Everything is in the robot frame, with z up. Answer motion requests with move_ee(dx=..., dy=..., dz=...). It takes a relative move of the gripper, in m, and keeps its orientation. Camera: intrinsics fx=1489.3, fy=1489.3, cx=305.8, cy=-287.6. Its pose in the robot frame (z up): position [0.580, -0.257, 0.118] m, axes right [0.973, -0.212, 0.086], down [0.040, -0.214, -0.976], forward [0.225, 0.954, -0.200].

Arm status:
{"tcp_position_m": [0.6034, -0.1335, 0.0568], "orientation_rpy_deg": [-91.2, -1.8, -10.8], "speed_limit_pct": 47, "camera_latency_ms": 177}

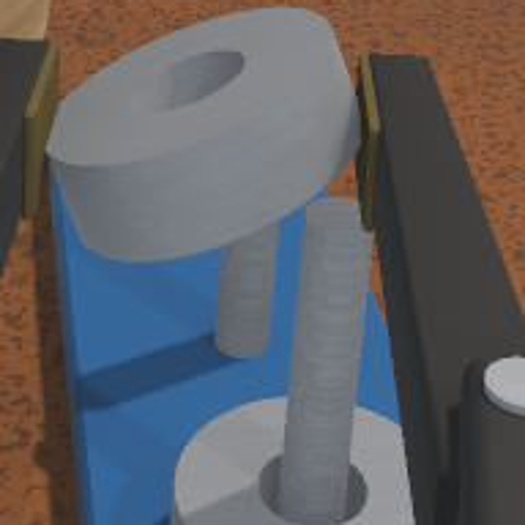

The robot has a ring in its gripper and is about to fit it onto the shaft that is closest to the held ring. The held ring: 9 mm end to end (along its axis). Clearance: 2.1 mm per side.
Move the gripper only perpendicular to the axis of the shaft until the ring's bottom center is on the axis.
move_ee(dx=0.0120, dy=0.0027, dz=0.0000)
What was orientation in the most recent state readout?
[-91.2, -1.8, -10.8]
